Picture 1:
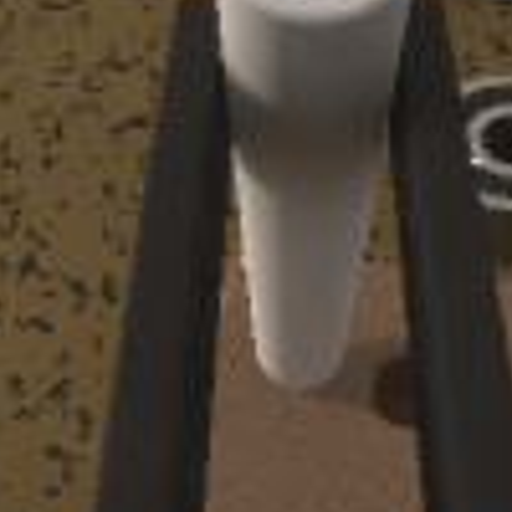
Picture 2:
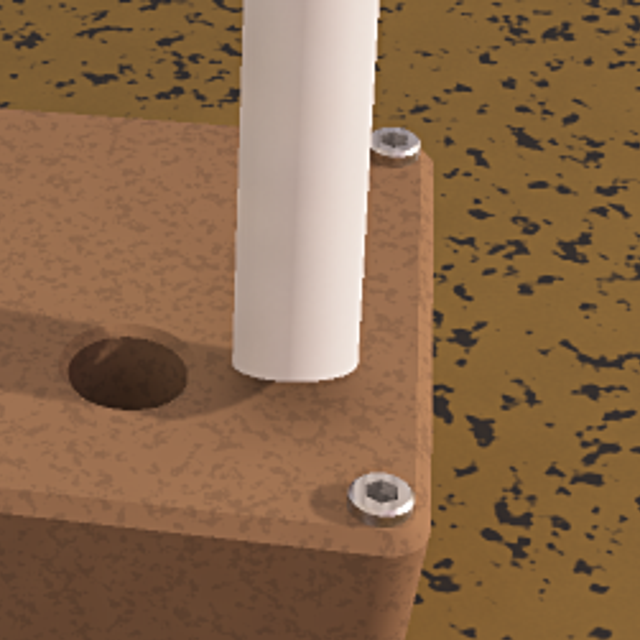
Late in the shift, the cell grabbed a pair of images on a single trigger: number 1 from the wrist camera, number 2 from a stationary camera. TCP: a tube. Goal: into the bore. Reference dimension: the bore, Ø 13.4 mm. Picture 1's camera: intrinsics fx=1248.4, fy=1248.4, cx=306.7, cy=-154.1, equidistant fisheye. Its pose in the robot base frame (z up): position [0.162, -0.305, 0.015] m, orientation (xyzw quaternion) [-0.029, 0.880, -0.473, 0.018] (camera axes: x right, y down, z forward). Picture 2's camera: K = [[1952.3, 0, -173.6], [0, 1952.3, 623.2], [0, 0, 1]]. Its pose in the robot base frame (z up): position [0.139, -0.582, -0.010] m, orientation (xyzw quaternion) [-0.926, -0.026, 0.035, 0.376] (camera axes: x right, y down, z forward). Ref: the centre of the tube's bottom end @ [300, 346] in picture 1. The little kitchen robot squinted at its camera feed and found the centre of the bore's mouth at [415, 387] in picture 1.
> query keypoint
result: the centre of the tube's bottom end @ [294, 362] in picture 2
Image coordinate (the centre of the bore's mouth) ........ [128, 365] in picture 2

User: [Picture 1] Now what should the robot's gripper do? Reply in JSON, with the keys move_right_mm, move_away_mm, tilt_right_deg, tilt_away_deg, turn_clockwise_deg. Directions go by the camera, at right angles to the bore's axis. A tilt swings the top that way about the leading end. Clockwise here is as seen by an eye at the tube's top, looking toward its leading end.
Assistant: {"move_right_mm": 17.5, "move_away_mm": -4.2, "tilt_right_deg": -2, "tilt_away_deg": 21, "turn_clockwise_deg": 0}
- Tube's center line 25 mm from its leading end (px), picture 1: [301, 305]
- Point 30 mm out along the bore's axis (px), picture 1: [429, 270]
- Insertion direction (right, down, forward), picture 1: [0.00, 0.83, 0.55]
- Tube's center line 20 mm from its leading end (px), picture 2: [302, 178]
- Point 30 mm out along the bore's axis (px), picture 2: [147, 131]
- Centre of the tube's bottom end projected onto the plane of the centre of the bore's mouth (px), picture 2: [290, 391]
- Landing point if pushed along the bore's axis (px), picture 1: [300, 360]
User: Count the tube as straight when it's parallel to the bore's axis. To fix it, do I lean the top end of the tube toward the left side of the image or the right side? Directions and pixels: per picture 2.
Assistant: Right side
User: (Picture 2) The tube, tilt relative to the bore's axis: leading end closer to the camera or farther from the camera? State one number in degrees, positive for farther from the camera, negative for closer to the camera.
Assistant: -20
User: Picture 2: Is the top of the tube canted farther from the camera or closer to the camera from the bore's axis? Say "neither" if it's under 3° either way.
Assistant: Farther
